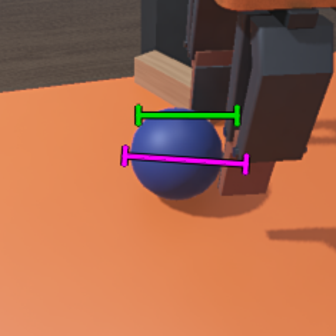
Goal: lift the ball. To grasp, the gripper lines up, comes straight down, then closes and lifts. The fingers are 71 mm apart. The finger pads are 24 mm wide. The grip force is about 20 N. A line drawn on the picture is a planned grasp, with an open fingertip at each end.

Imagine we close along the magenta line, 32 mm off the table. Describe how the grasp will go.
It's held firmly, and lifts cleanly.
